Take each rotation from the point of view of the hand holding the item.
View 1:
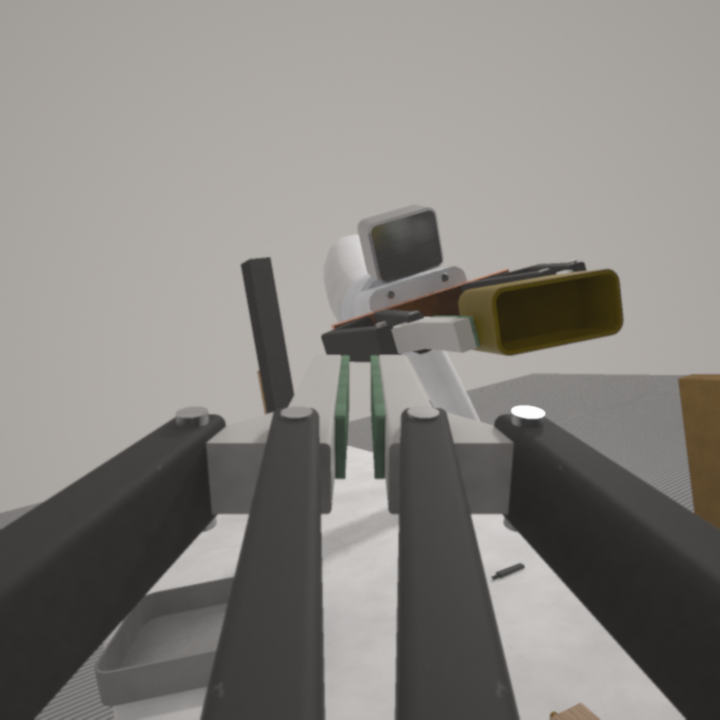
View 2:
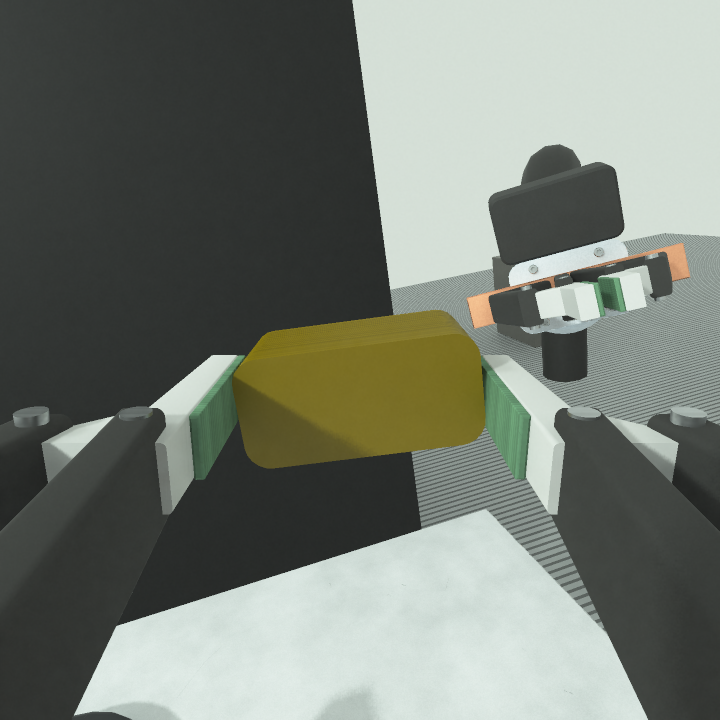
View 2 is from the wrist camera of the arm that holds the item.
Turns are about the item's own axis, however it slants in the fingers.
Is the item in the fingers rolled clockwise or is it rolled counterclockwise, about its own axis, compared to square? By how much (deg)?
Counterclockwise, 8°
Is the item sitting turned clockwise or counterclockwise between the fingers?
Counterclockwise
